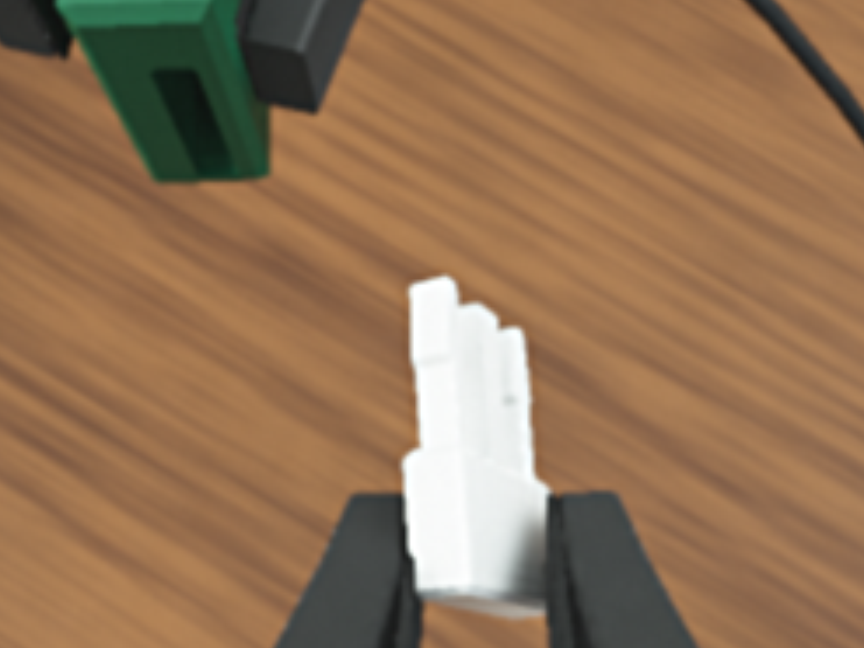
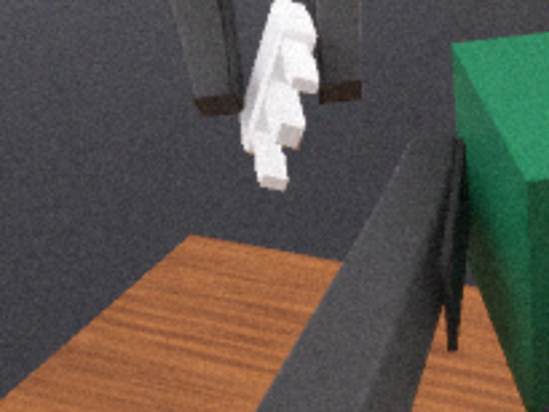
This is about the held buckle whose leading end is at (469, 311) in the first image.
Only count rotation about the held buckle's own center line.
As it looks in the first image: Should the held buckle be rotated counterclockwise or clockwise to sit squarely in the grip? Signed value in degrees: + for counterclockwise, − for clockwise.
-24
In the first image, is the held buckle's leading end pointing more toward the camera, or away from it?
Away
